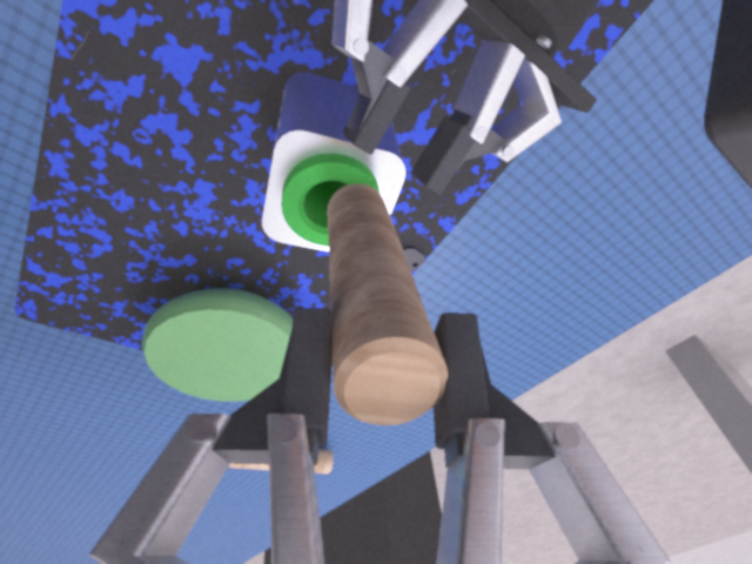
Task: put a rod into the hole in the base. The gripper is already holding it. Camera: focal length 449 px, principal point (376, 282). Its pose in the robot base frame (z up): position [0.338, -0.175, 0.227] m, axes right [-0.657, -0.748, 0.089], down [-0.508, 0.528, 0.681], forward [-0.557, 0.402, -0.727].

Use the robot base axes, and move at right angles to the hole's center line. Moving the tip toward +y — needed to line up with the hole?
yes

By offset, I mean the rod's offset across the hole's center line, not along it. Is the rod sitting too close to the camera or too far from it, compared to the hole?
Too close

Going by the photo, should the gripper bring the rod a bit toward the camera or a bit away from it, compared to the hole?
A bit away from the camera, 3 mm.

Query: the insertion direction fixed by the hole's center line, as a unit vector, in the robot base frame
[0.00, 0.00, -1.00]

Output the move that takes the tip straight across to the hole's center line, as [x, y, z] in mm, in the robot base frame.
[3.9, 9.6, 0.0]

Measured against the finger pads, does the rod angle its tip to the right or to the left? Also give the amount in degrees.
left, 5°

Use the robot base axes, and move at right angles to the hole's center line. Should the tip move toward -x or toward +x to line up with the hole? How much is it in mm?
+x, 4 mm

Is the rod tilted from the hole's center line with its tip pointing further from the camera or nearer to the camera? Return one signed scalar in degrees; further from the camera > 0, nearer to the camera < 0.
14

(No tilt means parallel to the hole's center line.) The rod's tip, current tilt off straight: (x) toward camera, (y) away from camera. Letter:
y

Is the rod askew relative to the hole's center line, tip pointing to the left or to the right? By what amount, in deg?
left, 1°
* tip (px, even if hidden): (356, 210)
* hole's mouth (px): (332, 208)
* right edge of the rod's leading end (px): (381, 209)
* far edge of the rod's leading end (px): (358, 233)
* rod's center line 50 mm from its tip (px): (368, 270)
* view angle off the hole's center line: 34°
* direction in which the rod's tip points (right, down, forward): [-0.11, -0.49, 0.87]

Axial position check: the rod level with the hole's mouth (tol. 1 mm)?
no
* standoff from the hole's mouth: 8 mm
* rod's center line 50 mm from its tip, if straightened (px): (366, 301)
